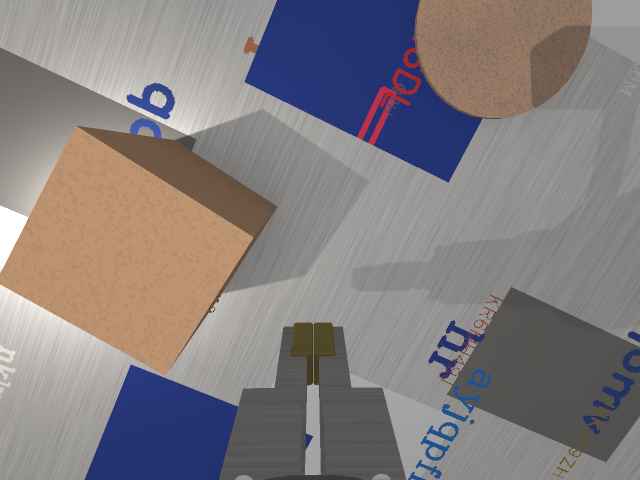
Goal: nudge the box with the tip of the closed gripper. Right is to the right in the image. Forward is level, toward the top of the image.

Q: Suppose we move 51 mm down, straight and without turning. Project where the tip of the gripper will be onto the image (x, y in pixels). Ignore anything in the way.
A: [313, 298]

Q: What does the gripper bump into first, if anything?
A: Nothing

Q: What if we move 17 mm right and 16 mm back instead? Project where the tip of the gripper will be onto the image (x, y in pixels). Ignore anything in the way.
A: [348, 366]

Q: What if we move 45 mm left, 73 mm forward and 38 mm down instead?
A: [229, 180]

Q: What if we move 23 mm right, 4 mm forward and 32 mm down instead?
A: [353, 304]

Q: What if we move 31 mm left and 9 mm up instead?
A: [246, 346]
